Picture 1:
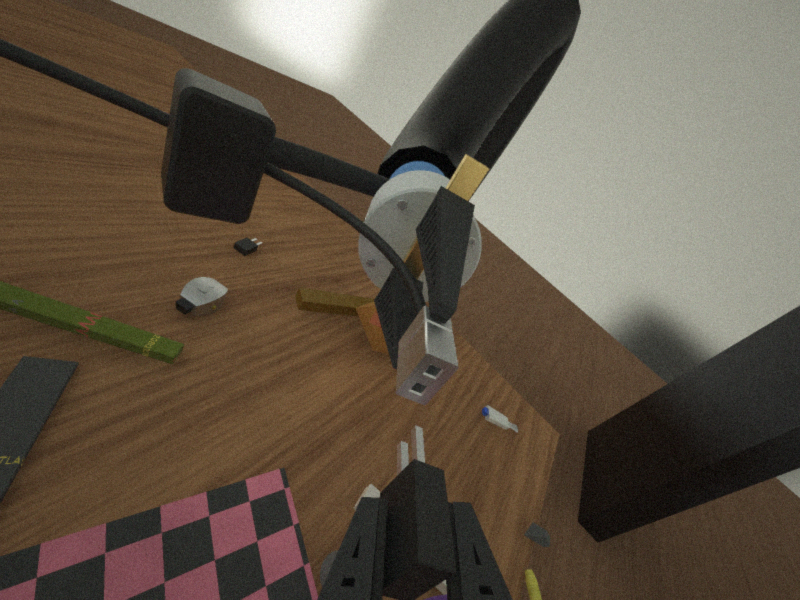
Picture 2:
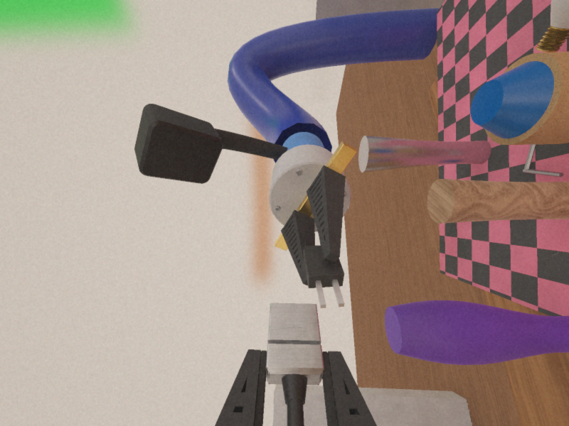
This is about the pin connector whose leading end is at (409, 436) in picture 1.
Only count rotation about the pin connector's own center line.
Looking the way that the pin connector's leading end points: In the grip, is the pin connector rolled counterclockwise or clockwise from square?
clockwise
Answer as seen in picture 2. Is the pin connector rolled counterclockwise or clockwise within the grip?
counterclockwise
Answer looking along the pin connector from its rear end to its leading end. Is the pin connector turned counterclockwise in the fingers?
no
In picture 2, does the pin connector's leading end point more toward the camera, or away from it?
toward
